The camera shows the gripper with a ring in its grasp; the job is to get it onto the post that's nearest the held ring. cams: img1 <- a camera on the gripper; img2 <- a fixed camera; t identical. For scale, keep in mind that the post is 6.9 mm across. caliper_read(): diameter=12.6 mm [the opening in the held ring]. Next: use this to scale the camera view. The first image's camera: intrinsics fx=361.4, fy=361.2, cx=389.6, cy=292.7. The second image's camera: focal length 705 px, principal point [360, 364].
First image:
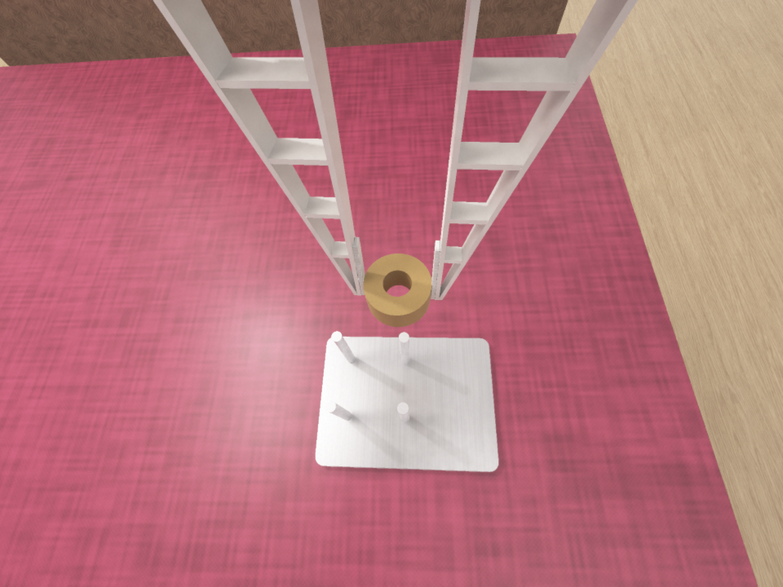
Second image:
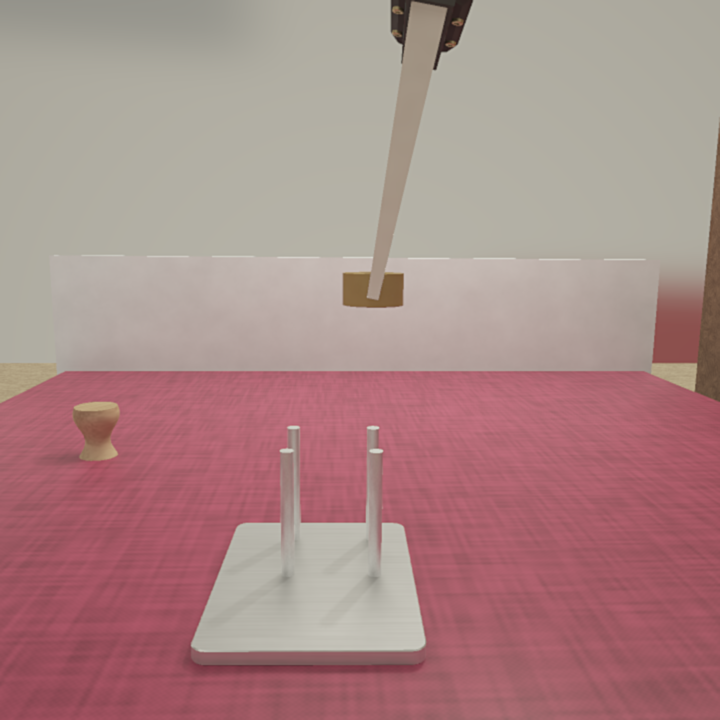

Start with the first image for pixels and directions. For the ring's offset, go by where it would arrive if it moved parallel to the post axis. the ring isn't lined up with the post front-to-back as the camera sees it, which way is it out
forward, toward the camera
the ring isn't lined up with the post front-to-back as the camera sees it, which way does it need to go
back, away from the camera
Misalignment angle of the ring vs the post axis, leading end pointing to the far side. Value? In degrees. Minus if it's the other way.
0
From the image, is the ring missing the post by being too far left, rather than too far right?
Yes
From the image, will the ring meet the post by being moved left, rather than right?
No
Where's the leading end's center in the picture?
[398, 297]
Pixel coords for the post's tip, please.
[403, 337]
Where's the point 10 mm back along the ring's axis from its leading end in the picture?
[397, 288]
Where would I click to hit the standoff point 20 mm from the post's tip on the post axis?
[403, 327]
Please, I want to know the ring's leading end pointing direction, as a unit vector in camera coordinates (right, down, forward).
[0.06, 0.40, 0.91]
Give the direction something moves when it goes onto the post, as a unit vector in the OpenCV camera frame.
[0.06, 0.40, 0.91]
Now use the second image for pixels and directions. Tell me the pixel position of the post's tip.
[376, 451]
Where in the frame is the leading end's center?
[372, 305]
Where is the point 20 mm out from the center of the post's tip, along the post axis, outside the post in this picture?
[376, 412]
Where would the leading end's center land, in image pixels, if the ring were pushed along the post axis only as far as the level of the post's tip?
[371, 450]
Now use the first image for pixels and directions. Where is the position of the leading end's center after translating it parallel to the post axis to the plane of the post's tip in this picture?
[402, 340]
